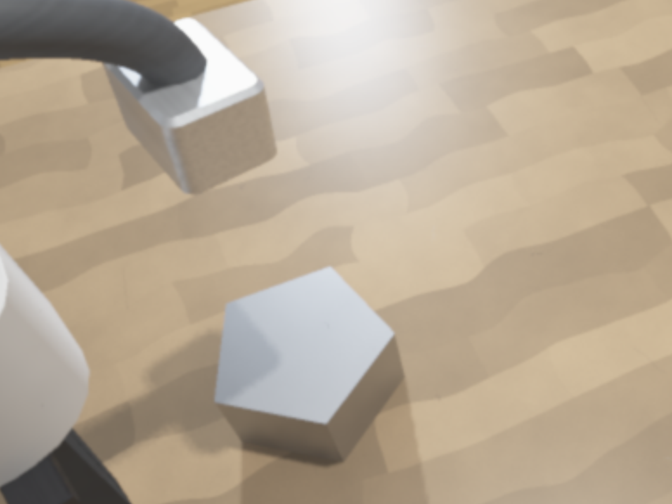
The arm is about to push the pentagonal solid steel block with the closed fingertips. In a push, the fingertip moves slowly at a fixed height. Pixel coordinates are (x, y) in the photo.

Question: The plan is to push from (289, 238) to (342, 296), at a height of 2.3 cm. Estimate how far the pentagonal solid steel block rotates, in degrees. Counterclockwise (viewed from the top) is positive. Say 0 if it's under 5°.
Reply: -20
